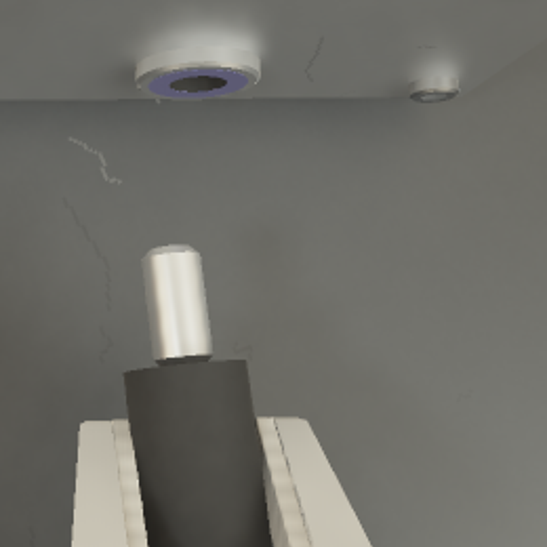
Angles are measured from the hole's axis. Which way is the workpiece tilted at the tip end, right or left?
Left
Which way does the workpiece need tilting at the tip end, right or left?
Right
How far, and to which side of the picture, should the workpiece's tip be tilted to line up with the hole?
4.5° to the right
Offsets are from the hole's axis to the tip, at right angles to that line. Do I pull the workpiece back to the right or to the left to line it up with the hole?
right
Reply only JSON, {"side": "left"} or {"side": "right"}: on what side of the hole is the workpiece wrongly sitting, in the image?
{"side": "left"}
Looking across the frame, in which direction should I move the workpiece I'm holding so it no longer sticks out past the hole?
To the right.
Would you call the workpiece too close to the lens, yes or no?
Yes
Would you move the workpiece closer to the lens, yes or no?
No
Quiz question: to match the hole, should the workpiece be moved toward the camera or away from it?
Away from it
